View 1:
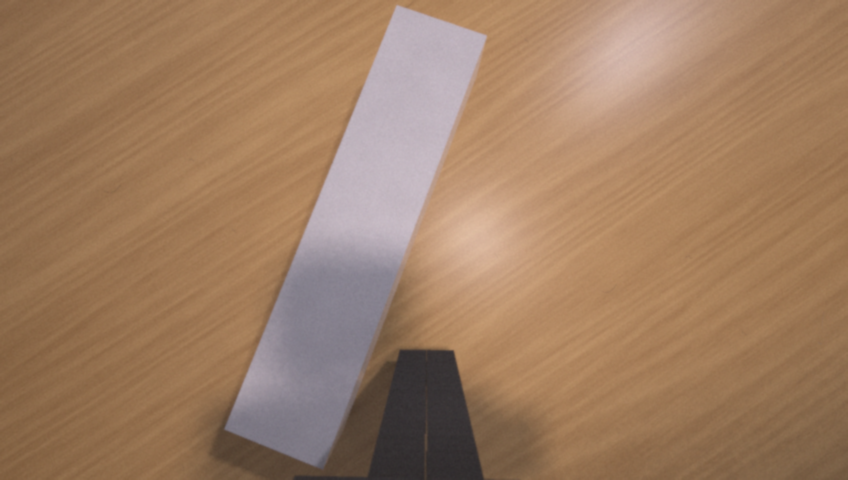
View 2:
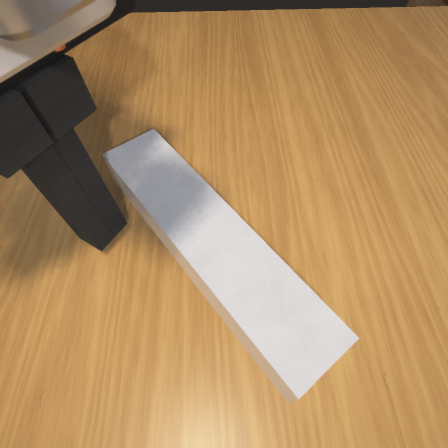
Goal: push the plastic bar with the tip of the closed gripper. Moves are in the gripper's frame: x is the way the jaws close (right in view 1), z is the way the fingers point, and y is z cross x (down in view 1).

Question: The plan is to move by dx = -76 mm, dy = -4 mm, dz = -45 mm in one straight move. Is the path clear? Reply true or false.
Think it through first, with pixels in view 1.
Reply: Path of the gripper's tip: [426, 371] to [127, 427]
Height above the table: 7 mm to 52 mm
After 13 mm, a finger hits the plastic bar at [368, 354].
Answer: false

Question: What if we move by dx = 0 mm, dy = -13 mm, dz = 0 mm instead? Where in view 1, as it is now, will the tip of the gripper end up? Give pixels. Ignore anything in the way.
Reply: [426, 338]
